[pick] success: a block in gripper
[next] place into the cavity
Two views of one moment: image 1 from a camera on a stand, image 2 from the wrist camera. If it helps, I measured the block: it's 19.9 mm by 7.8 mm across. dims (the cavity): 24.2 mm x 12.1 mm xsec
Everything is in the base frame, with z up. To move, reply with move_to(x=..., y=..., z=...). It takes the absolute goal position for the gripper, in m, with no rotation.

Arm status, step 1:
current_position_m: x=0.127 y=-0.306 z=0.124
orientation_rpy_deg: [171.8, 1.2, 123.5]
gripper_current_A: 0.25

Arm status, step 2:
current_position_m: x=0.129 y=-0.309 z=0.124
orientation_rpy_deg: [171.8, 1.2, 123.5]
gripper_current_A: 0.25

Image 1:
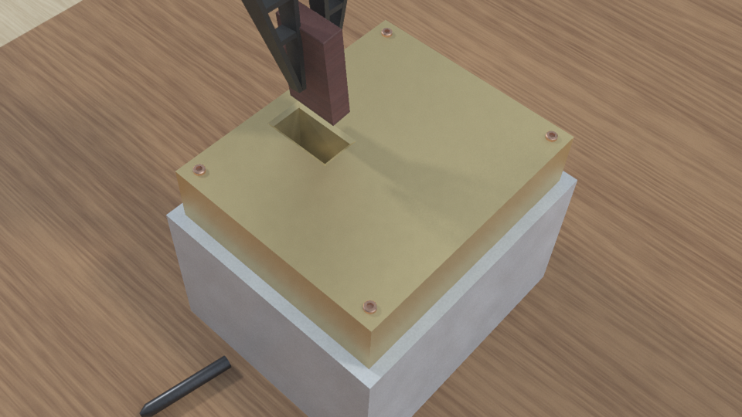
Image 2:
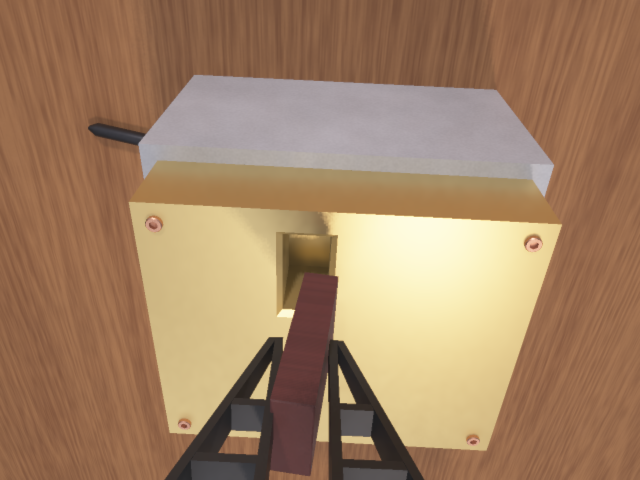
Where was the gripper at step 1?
x=0.127 y=-0.306 z=0.124
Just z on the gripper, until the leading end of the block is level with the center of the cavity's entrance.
move_to(x=0.129, y=-0.309, z=0.113)
